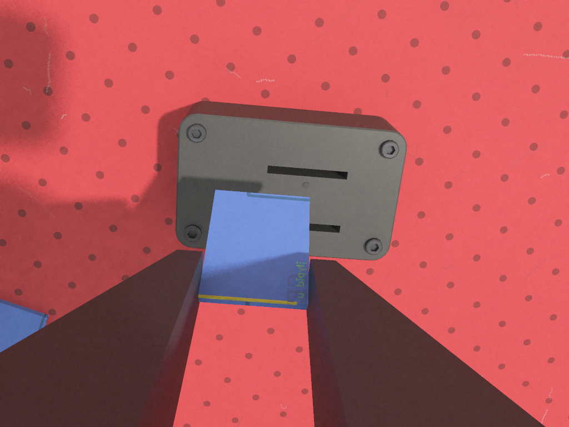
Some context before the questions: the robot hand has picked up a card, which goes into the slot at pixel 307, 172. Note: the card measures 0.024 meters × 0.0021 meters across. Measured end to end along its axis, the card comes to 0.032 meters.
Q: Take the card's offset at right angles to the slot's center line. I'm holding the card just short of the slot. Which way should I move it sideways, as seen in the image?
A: Right.

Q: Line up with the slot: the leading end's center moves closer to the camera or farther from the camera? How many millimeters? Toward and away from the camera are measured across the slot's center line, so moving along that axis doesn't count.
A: Farther, 3.8 mm

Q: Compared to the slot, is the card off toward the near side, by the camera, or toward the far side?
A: Toward the near side, 3.8 mm.

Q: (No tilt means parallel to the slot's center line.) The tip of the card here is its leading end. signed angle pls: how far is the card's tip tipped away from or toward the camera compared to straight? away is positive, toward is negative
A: -28°

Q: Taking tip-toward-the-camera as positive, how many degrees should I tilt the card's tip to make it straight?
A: -28 degrees

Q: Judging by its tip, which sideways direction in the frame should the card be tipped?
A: Left

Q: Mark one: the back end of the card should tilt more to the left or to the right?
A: right

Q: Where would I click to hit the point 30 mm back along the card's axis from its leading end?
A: [253, 296]

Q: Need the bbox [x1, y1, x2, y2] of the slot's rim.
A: [267, 165, 347, 179]

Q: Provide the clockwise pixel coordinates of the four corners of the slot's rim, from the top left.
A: [267, 165], [347, 171], [346, 179], [267, 173]

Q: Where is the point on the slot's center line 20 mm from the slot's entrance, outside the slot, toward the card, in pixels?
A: [313, 193]

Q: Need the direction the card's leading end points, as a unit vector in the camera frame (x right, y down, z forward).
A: [0.04, -0.76, 0.65]

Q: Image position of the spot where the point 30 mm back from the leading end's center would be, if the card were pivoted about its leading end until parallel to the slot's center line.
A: [263, 242]

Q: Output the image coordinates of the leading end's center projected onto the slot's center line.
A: [315, 202]

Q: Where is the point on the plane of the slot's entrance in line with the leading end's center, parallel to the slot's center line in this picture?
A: [262, 167]
